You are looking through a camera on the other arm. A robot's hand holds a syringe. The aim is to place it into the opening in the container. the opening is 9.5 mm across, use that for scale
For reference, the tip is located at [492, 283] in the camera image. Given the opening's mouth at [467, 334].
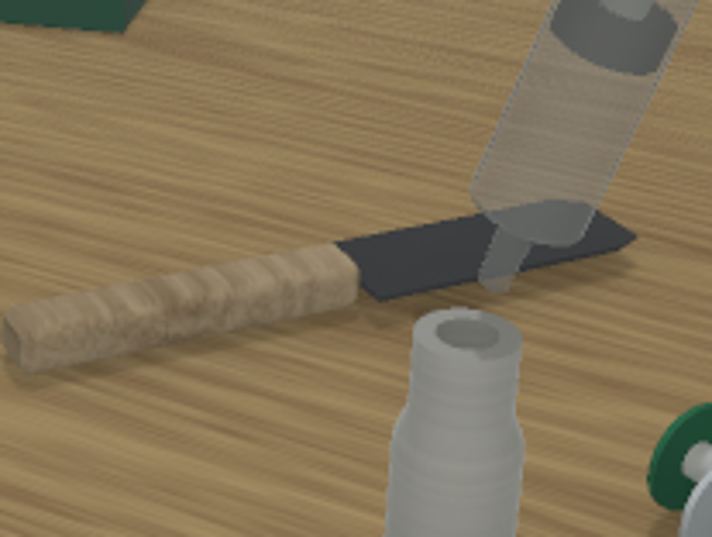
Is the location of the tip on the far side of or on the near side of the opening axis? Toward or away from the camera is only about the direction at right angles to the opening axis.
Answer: Far side

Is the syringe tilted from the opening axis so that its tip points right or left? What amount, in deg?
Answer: 17° left

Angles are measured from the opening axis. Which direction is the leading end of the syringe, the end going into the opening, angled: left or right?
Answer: left

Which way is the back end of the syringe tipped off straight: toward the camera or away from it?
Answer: The back end is tipped toward the camera.

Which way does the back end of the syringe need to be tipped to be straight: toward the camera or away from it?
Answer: The back end needs to be tipped away from the camera.

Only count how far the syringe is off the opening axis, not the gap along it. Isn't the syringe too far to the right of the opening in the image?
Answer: Yes

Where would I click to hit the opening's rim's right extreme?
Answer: [500, 337]

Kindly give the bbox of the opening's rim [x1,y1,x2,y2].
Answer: [435, 318, 500, 349]

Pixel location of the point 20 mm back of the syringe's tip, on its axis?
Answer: [543, 173]

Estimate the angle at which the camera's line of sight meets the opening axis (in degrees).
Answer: 62

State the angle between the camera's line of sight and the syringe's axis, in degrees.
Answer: 61

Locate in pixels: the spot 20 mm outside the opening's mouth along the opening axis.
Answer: [478, 210]

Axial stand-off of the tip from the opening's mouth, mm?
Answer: 4.5 mm

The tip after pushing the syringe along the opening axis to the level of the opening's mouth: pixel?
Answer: [489, 310]

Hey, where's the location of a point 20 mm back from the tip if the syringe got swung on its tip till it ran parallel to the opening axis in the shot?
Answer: [503, 160]
